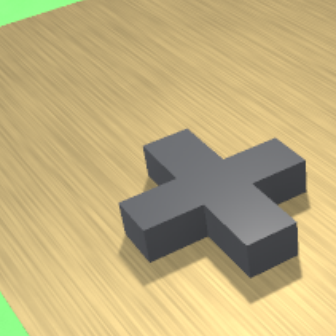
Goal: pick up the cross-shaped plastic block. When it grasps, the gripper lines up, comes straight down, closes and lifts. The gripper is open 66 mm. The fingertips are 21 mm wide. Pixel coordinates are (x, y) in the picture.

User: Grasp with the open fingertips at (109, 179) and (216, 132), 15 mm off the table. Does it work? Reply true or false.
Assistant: true
